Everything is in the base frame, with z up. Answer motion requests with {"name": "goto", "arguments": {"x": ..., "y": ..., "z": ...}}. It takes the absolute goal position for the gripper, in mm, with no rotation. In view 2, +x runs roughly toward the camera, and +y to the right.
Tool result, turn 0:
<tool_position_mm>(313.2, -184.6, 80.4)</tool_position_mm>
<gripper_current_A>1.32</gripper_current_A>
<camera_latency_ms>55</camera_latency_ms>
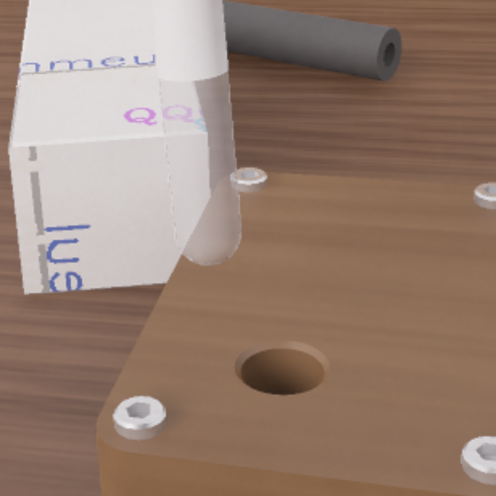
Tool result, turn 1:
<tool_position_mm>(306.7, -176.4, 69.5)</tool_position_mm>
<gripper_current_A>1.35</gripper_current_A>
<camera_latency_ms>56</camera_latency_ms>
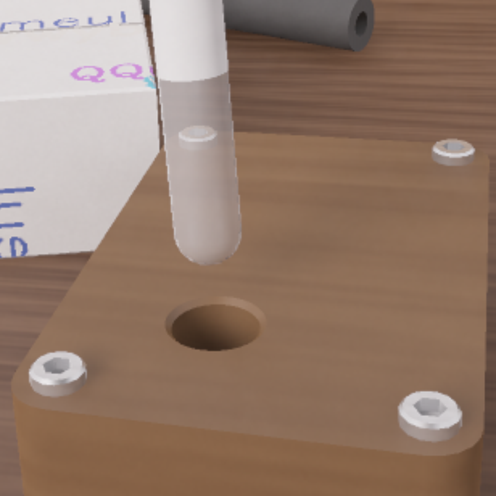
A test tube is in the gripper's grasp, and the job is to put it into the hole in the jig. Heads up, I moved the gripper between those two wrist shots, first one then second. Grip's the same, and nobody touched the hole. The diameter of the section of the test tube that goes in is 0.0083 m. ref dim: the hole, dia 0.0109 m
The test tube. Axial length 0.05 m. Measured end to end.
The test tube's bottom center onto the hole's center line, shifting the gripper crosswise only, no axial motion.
{"name": "goto", "arguments": {"x": 311.5, "y": -175.9, "z": 69.5}}
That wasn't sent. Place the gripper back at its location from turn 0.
{"name": "goto", "arguments": {"x": 313.2, "y": -184.6, "z": 80.4}}
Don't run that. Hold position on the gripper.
{"name": "goto", "arguments": {"x": 306.7, "y": -176.4, "z": 69.5}}
